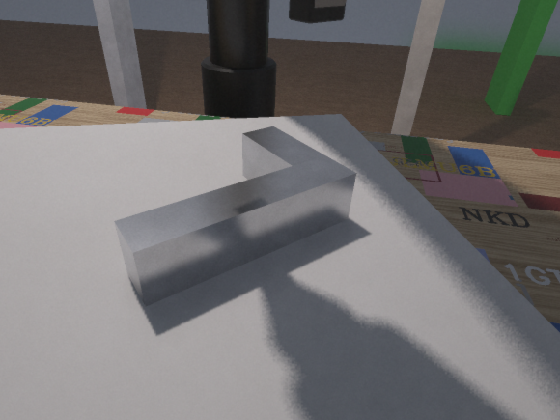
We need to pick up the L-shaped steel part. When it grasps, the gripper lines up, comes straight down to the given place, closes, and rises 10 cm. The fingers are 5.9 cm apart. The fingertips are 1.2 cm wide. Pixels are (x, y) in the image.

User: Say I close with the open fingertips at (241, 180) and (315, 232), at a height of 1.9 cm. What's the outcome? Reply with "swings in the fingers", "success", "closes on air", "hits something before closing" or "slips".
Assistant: success
